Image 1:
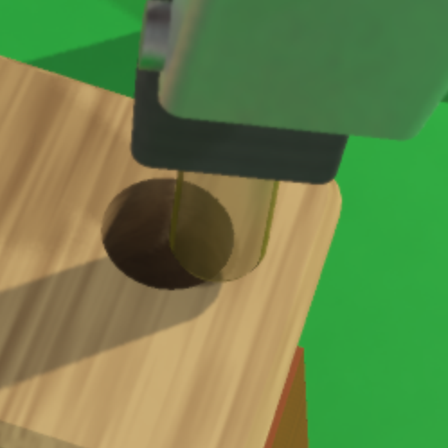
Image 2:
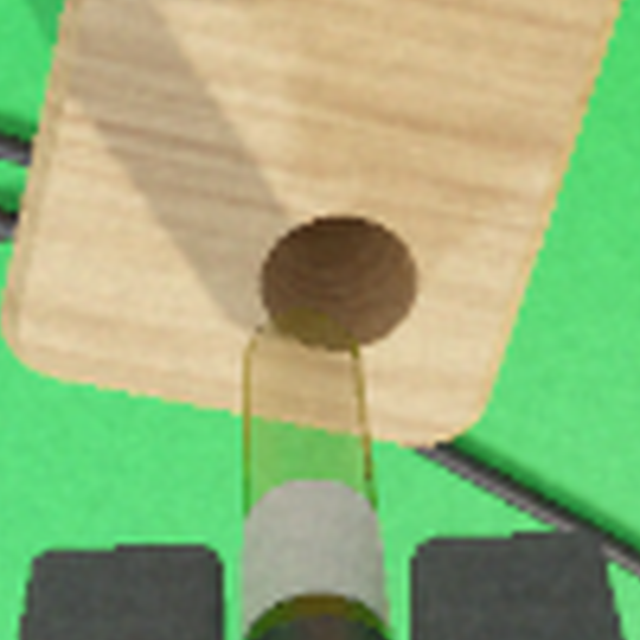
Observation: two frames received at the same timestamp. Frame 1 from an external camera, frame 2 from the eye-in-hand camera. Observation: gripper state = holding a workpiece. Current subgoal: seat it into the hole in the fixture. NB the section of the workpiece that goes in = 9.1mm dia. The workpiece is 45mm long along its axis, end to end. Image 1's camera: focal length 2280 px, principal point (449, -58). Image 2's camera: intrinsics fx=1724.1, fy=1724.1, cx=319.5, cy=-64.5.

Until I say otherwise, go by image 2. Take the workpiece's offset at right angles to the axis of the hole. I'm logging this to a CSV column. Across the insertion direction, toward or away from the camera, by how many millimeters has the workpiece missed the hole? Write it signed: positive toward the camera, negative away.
-4.3
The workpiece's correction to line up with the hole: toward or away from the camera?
Toward
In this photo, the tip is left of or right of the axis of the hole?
Left
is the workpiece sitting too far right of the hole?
no
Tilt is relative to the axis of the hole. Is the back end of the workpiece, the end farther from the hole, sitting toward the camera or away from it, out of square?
Toward the camera
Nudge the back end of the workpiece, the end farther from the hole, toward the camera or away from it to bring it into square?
Away from it
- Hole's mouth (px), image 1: (168, 232)
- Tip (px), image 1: (217, 245)
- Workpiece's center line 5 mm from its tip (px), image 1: (222, 213)
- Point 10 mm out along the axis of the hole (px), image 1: (182, 172)
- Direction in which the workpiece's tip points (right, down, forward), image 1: [-0.17, 0.67, 0.73]
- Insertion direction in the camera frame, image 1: [-0.22, 0.65, 0.73]
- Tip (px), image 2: (302, 356)
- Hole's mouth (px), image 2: (339, 284)
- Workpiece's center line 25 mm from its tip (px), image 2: (313, 570)
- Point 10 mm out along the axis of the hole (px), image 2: (343, 359)
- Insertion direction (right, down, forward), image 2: [-0.02, -0.37, 0.93]
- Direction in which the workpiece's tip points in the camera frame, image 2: [-0.04, -0.32, 0.95]
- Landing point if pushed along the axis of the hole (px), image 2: (301, 331)
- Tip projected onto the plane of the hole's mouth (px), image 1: (212, 264)
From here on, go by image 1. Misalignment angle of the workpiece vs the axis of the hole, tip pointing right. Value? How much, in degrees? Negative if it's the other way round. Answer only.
3
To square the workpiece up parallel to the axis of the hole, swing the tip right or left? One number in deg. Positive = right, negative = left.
-3
